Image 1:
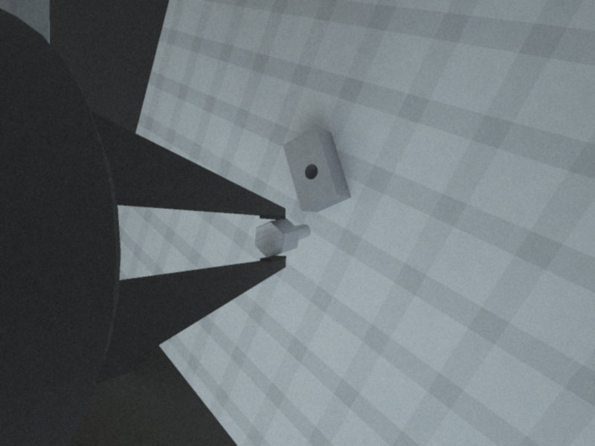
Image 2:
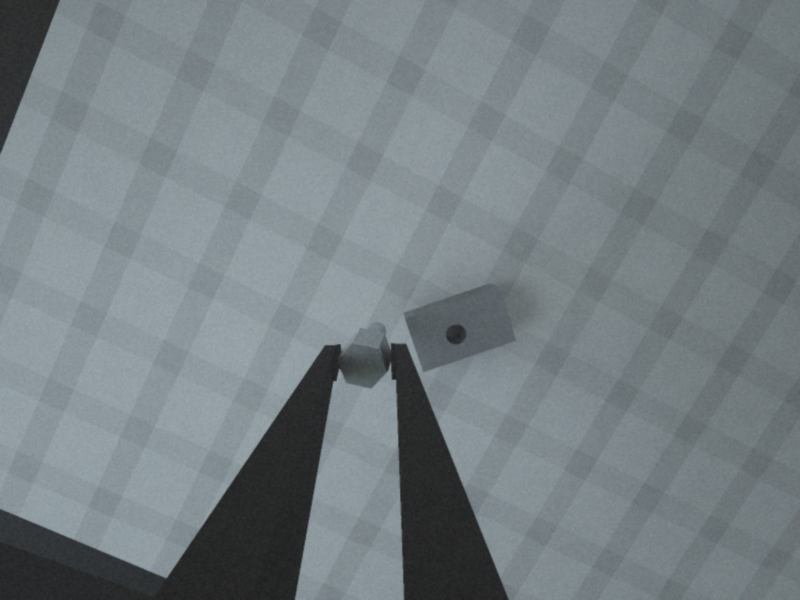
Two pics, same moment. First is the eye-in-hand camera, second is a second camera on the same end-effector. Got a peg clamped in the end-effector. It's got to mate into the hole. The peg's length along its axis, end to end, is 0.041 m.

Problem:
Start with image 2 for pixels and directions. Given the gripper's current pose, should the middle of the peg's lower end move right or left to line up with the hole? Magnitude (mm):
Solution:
Right, 37.1 mm

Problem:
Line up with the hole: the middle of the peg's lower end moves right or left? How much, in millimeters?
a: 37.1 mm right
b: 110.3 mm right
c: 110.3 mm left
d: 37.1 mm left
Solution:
a

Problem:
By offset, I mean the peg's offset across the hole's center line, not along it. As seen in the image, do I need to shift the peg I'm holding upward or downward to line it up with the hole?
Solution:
downward

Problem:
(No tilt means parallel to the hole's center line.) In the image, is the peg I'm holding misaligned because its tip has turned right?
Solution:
Yes

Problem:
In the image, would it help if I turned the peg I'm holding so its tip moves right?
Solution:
No

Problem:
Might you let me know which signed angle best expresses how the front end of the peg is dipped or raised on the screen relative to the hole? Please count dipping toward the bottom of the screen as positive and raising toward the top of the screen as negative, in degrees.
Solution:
-8°

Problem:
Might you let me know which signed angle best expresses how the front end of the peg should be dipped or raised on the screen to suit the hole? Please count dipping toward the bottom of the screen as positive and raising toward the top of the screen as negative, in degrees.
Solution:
+8°

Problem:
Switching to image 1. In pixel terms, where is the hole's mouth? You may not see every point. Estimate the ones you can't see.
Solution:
(311,171)

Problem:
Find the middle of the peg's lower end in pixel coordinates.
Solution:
(304,231)

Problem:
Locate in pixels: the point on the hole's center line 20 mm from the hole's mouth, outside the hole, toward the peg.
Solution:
(292,166)

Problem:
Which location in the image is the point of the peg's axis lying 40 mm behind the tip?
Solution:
(269,239)

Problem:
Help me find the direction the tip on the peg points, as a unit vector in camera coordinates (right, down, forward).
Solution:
[0.46, -0.11, 0.88]

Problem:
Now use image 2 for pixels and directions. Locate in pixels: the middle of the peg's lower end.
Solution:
(376,330)

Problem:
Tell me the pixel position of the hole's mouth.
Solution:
(456,334)

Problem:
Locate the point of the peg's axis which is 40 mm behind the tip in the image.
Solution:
(362,364)

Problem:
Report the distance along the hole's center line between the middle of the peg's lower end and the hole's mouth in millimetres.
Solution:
3.6 mm

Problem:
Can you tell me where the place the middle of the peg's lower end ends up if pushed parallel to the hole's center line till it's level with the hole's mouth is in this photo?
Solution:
(377,329)

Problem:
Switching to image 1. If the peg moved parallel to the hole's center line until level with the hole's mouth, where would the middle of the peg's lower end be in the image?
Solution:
(307,231)
